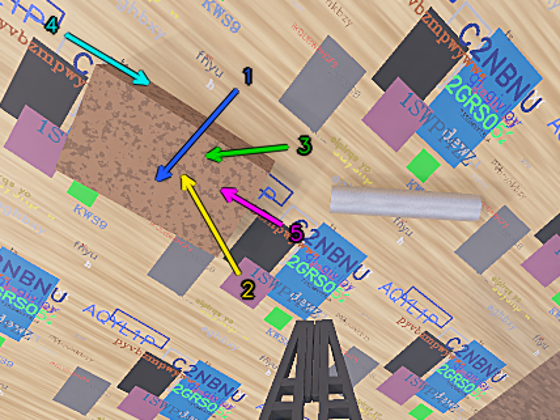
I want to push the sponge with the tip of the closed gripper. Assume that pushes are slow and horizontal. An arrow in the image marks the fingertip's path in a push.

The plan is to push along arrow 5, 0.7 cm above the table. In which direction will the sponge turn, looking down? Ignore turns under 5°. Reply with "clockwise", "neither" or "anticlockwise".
neither
